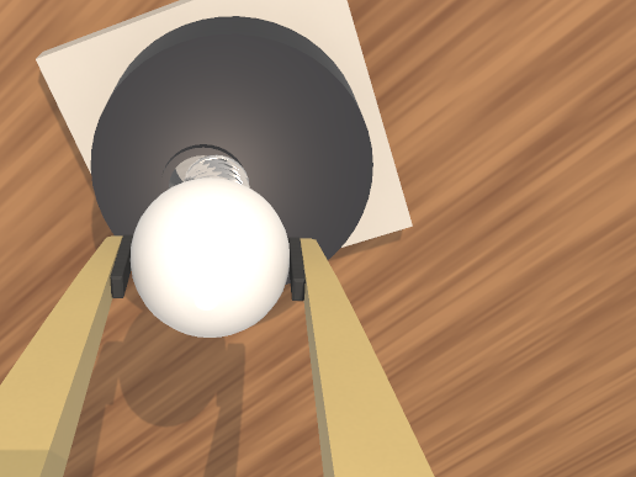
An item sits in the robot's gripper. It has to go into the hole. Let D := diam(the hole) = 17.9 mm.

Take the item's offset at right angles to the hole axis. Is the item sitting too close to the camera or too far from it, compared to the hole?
Too close

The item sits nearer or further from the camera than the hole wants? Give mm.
Nearer, 2.3 mm.

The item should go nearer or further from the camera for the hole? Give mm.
Further, 2.3 mm.

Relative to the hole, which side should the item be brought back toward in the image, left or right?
Left

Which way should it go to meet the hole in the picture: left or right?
Left
